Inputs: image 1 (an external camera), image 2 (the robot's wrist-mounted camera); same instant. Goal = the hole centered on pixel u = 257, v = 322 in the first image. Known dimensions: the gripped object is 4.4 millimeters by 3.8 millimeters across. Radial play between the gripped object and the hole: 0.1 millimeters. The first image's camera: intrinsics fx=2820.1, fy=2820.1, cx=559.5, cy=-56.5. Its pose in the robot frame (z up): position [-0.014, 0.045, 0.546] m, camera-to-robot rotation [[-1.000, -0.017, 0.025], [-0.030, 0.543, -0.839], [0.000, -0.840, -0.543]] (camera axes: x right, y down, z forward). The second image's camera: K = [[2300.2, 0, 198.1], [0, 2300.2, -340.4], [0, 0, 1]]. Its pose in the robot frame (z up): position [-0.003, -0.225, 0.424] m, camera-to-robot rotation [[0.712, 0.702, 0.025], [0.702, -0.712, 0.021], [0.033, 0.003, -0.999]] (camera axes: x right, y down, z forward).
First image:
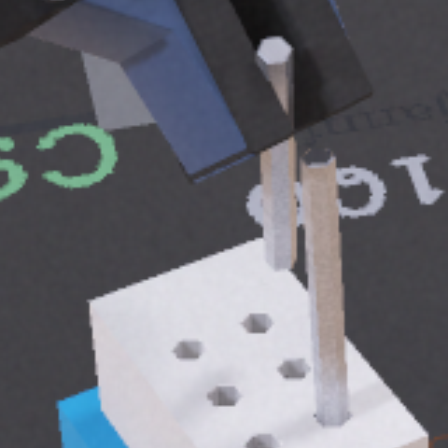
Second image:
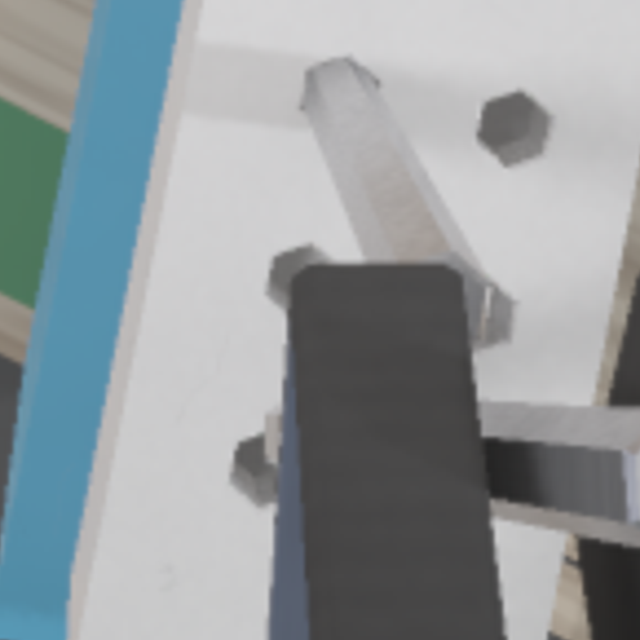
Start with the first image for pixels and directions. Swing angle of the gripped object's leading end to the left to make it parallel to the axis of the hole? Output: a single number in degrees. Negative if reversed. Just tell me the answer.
-1
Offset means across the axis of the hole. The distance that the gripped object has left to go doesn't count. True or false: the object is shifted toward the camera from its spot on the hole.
True
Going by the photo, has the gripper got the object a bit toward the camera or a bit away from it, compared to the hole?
A bit toward the camera, 6.6 mm.
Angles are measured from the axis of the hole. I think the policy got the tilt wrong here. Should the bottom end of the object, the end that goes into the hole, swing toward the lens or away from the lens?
toward
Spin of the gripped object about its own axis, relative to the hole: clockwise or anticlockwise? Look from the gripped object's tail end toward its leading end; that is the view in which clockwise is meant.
Anticlockwise
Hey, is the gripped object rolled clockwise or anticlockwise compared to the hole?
Anticlockwise
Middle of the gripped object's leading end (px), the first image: (281, 259)
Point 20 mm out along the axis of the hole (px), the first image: (248, 207)
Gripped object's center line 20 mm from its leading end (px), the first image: (278, 177)
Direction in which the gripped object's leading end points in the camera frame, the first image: [-0.06, 0.61, 0.79]
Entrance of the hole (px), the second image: (266, 470)
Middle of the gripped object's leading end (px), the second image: (299, 434)
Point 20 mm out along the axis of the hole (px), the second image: (291, 613)
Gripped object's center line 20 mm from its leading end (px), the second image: (417, 449)
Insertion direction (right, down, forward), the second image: [-0.03, 0.00, 1.00]
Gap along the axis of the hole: 16.1 mm
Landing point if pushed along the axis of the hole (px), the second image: (278, 340)
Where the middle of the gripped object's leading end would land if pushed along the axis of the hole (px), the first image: (287, 351)
